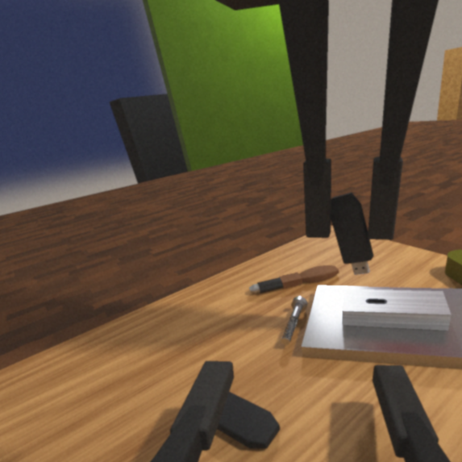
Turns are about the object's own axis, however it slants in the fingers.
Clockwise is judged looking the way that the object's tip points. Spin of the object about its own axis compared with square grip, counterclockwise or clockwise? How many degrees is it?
14° clockwise

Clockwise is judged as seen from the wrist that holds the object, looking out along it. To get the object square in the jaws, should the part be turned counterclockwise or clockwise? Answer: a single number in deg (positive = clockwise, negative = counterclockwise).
-14

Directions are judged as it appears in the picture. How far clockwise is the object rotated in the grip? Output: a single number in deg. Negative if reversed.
14
